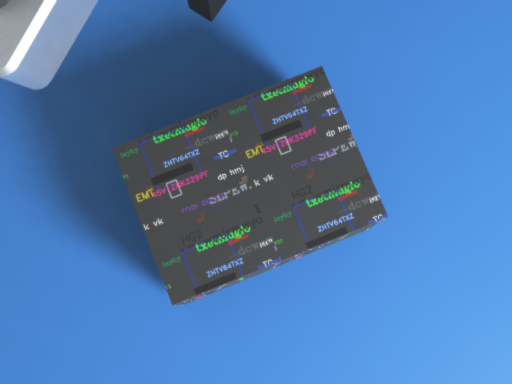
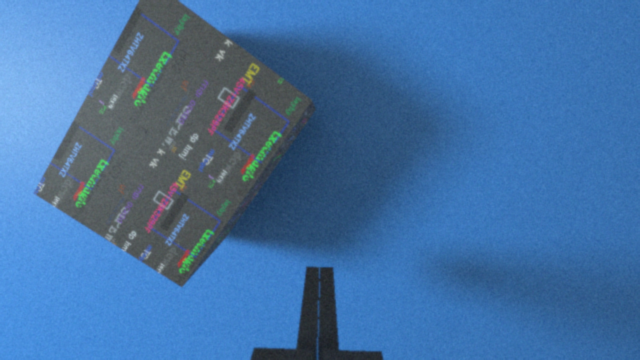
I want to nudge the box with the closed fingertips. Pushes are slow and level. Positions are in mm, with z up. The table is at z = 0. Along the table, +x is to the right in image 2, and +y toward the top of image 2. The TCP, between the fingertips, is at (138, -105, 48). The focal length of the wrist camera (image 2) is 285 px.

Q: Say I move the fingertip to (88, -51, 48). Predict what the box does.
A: It slides along with almost no turn.
